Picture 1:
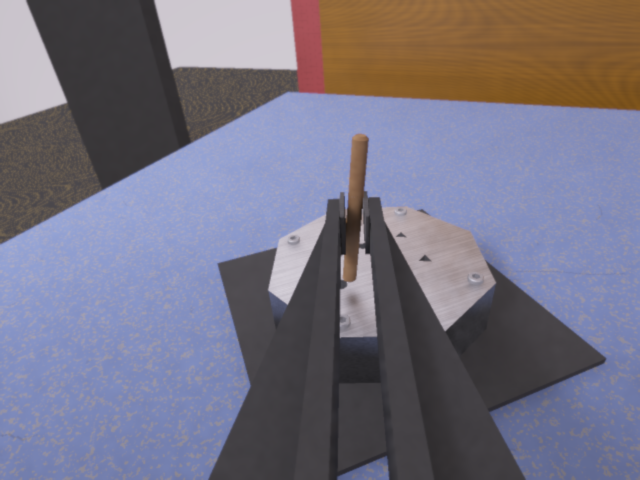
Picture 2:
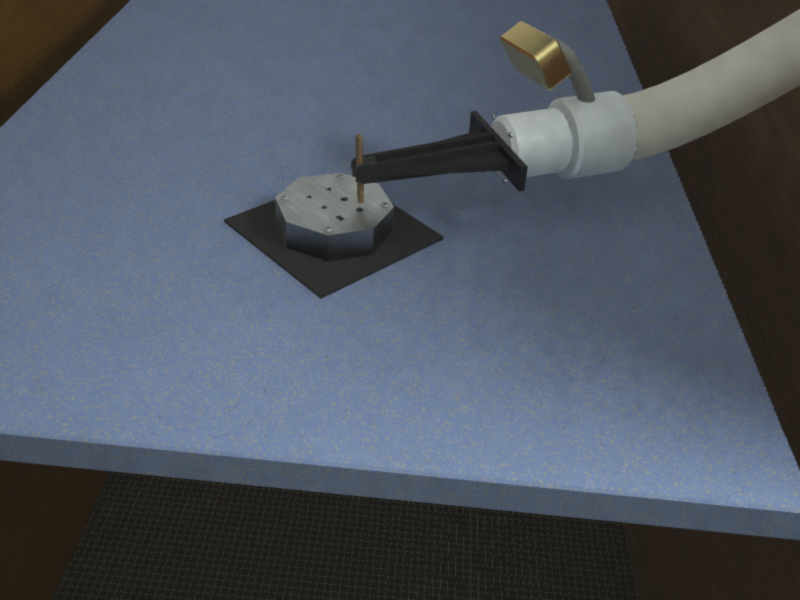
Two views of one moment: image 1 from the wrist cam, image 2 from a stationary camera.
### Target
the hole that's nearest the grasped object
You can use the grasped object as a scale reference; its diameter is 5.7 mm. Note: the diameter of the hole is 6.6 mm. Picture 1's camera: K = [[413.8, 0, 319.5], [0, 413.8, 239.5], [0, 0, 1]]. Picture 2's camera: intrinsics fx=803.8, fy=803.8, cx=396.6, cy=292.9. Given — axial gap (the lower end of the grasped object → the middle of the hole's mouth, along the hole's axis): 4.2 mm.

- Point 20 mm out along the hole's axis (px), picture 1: (337, 245)
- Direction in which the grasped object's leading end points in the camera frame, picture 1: [-0.02, 0.85, 0.53]
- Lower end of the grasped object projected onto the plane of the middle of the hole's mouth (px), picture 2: (360, 206)
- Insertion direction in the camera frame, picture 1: [0.07, 0.83, 0.55]
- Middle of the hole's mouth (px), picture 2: (359, 209)
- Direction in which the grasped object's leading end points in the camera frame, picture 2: [0.00, 0.83, 0.55]
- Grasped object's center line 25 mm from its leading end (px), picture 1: (353, 226)
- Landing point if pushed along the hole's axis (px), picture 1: (349, 287)
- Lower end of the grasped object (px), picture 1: (349, 279)

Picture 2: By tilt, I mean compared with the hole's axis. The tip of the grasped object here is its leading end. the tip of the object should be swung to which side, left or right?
left

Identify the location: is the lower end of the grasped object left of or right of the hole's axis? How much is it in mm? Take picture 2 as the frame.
0.7 mm right

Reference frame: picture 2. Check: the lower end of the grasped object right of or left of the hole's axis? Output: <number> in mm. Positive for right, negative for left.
+0.7

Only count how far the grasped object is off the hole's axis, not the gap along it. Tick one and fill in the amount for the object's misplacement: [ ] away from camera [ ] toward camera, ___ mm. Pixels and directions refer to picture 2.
Away from camera, 4.6 mm

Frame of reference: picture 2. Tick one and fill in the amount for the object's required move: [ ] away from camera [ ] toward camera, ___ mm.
Toward camera, 4.6 mm

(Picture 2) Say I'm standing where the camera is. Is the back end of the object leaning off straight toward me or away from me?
Away
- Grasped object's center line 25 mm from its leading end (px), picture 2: (360, 175)
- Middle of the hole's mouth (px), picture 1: (339, 284)
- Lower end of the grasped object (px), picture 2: (360, 202)
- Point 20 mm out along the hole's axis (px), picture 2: (360, 189)

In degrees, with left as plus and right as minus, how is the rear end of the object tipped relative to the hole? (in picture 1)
-6°

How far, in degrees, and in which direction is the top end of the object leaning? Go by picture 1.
6° to the right
